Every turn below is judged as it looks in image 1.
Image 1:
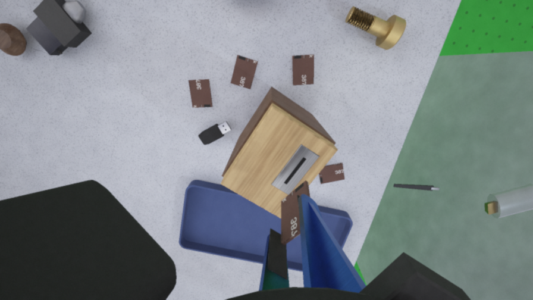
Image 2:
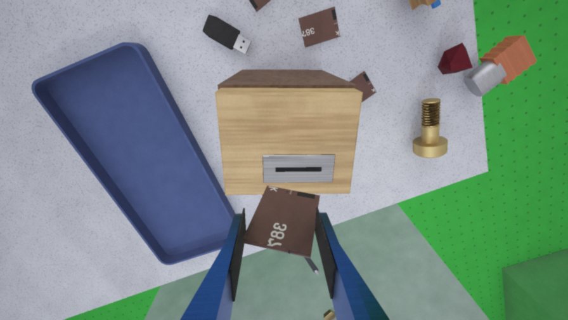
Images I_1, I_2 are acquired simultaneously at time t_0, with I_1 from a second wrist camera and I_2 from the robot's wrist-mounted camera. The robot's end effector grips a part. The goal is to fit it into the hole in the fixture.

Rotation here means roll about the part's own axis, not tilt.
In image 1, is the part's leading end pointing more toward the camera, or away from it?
away
